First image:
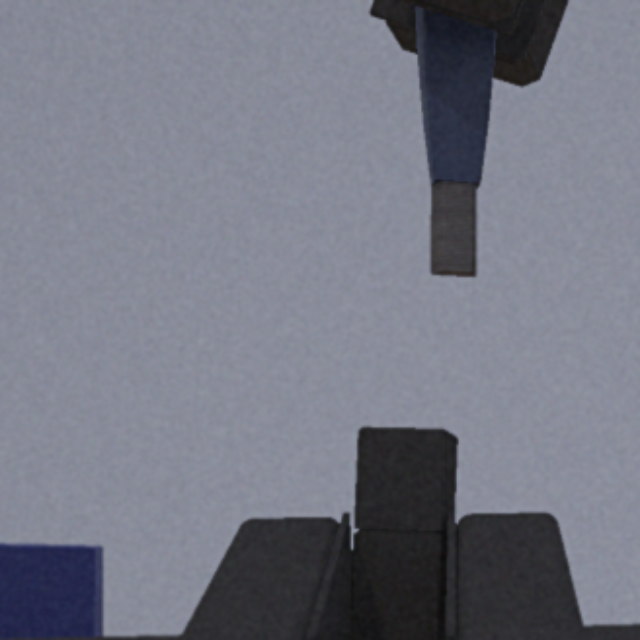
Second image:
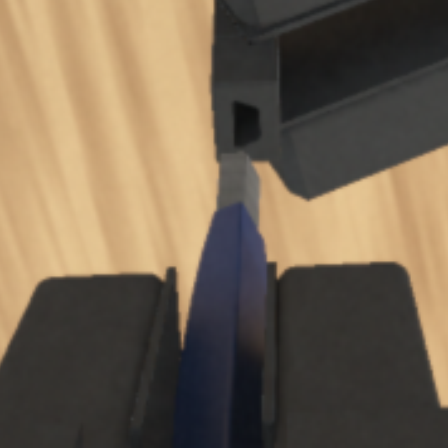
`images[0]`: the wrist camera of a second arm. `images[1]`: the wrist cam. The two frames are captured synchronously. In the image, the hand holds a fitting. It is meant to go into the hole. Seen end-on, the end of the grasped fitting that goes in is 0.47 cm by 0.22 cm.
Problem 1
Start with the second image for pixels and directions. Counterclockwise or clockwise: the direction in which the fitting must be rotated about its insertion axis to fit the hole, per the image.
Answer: clockwise
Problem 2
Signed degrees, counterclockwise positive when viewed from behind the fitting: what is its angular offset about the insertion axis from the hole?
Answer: +22
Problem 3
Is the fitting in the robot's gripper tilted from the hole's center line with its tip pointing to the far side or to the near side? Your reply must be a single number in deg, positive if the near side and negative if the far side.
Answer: +3
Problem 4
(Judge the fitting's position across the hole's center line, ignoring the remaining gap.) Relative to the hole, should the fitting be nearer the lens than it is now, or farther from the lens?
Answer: Farther
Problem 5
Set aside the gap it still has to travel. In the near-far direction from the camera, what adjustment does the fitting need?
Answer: Move it farther from the camera.
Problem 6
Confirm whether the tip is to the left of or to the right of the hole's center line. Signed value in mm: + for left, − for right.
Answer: +0.3
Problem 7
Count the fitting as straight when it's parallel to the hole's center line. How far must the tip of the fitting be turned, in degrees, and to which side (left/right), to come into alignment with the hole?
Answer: 2 degrees, left
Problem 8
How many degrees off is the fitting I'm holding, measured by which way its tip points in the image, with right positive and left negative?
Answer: 2°
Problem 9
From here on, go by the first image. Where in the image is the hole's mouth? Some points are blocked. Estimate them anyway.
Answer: [408, 430]
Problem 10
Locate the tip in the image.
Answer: [455, 273]
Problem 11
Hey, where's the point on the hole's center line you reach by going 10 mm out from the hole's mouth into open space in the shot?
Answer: [413, 330]
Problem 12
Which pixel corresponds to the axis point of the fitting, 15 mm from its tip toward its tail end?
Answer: [456, 125]
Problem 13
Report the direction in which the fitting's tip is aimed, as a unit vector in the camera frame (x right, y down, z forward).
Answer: [0.00, 1.00, -0.08]
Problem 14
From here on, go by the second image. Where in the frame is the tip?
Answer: [242, 170]
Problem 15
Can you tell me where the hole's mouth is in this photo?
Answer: [246, 124]
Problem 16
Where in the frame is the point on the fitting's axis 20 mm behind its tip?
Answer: [234, 306]
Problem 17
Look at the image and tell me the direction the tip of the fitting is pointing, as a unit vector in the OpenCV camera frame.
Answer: [-0.01, -0.58, 0.81]
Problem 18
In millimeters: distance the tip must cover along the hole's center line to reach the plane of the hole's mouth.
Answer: 15.7 mm
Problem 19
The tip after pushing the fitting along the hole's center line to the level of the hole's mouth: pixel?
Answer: [243, 86]
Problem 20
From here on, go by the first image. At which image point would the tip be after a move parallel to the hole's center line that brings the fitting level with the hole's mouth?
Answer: [449, 431]
